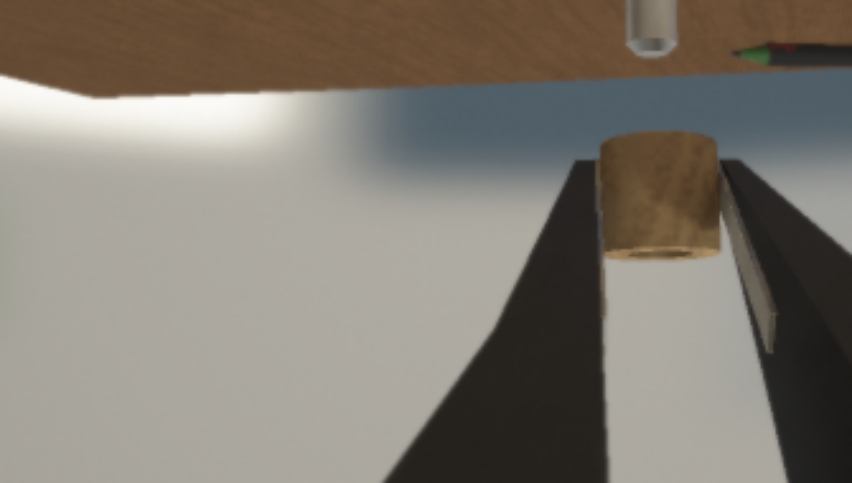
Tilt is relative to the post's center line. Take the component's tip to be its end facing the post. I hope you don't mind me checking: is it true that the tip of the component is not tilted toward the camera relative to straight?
Yes
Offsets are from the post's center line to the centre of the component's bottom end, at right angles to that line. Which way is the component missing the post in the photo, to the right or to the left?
It's missing it to the right.
